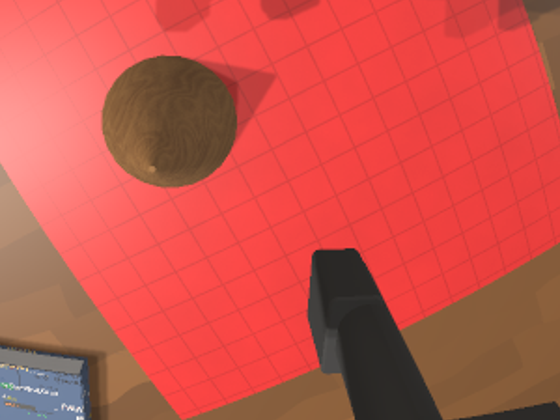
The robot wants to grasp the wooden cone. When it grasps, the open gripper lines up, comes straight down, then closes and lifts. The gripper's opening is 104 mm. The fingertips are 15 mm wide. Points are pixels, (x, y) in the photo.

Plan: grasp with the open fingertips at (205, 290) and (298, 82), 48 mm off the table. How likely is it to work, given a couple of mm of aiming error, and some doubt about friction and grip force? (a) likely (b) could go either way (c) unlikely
c
